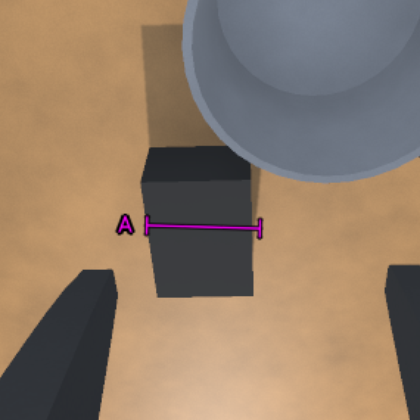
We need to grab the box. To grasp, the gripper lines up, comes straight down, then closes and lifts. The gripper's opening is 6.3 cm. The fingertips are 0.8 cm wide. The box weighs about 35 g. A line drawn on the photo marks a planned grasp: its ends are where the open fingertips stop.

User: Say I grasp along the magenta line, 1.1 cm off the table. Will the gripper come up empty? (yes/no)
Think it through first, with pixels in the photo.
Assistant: Open fingertips: [146, 225] and [259, 228]
Way in: clear.
The fingers overlap it by 2.4 cm from their tips.
Width at the pads: 5.4 cm
Once gripped, the pads press on it head-on.
Weight: about 35 g
Center of mass: [202, 223], 0.7 cm horizontally from the middle of where it's gripped
The pads can hold that.
Answer: no
